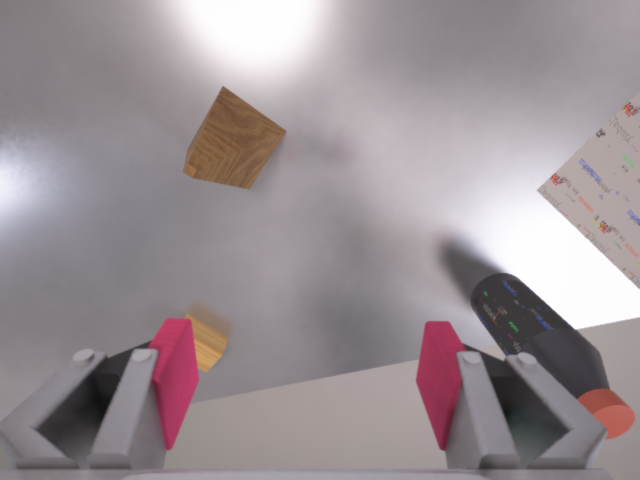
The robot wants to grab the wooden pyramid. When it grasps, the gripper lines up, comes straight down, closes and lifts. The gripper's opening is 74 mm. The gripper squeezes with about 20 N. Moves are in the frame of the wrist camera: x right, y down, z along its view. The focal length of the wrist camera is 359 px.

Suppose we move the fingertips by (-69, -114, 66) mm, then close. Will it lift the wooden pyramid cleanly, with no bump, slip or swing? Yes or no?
No

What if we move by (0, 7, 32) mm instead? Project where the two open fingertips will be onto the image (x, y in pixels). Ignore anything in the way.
(222, 343) and (398, 344)

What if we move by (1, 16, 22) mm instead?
(217, 373) and (405, 374)

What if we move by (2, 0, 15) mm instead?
(214, 338) and (412, 340)

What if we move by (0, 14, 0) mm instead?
(196, 394) and (419, 395)

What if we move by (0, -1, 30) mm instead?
(221, 326) and (399, 327)

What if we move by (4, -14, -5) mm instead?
(202, 311) and (434, 313)

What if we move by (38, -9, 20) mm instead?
(313, 310) and (503, 312)

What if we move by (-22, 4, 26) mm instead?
(162, 339) and (346, 341)
